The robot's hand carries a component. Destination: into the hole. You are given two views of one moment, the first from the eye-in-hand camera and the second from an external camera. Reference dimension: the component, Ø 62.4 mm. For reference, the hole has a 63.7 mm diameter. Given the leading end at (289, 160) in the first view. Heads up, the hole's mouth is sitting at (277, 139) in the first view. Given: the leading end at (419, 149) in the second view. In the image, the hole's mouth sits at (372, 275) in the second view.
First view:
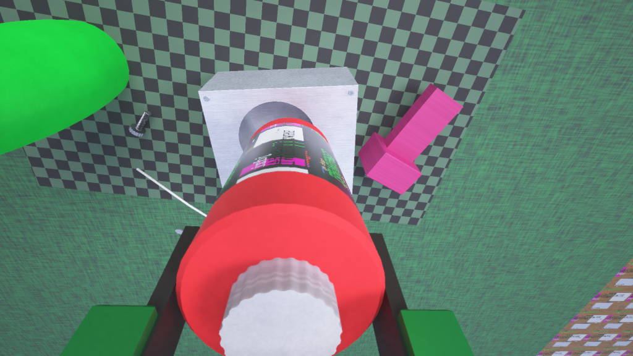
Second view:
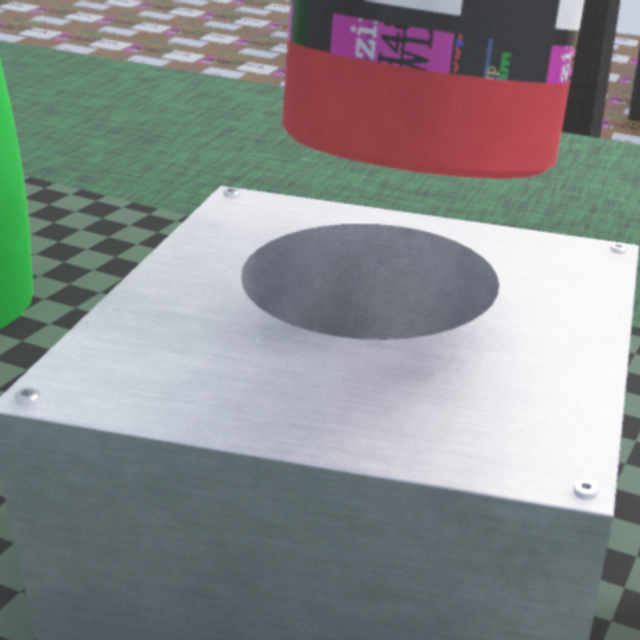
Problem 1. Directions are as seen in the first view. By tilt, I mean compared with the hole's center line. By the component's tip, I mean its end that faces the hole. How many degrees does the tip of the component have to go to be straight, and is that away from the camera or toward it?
12°, toward the camera
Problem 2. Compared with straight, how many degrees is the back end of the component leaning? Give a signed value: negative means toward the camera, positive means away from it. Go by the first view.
-12°
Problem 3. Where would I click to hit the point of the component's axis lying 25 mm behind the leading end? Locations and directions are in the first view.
(288, 172)
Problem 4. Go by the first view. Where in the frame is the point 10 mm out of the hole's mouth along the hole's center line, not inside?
(276, 144)
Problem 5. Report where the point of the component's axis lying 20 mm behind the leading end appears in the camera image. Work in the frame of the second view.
(430, 58)
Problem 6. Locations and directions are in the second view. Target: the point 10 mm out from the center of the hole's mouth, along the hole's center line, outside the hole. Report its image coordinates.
(373, 238)
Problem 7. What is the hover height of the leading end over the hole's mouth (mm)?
34.0 mm
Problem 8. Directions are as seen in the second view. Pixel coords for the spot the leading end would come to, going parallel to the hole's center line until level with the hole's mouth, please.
(412, 283)
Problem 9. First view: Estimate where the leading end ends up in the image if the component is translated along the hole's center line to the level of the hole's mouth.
(290, 139)
